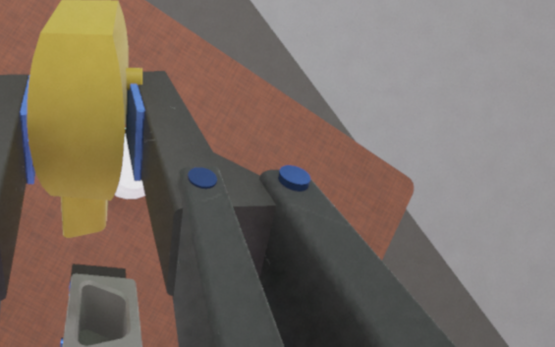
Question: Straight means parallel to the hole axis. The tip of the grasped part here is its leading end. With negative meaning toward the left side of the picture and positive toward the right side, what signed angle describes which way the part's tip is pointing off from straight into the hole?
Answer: +3°
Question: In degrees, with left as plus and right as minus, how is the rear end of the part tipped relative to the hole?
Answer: +3°
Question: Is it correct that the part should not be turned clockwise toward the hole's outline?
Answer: Yes
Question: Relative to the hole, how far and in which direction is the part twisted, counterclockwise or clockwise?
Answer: It's twisted 3° clockwise.
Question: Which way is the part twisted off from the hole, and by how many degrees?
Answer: Clockwise, 3°
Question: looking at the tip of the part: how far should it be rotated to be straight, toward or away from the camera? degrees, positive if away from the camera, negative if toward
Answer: -16°
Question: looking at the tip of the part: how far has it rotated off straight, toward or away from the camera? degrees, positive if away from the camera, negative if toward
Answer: +16°
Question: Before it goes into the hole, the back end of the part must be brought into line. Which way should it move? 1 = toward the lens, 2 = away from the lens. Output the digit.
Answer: 2
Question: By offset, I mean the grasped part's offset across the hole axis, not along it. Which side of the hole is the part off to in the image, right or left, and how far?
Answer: Left, 7 mm
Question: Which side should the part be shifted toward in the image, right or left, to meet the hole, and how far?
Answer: Right, 7 mm
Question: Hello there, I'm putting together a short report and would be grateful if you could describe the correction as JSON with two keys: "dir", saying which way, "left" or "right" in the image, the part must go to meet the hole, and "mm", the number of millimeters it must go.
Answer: {"dir": "right", "mm": 7}
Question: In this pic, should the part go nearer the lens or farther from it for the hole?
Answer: Nearer
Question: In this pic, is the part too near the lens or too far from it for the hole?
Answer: Too far
